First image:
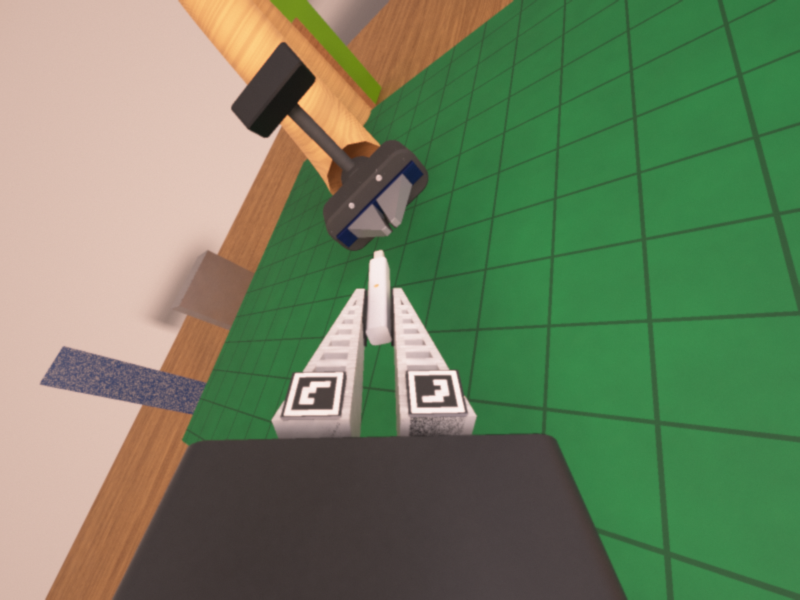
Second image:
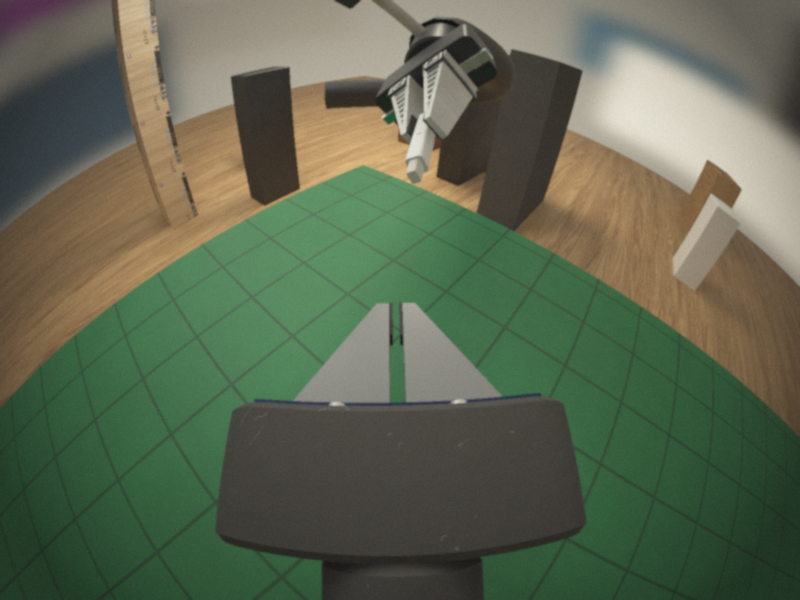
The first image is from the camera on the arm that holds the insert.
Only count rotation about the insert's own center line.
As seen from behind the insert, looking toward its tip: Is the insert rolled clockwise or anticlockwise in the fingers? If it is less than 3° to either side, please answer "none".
Anticlockwise
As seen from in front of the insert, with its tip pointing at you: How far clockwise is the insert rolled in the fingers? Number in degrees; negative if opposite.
15
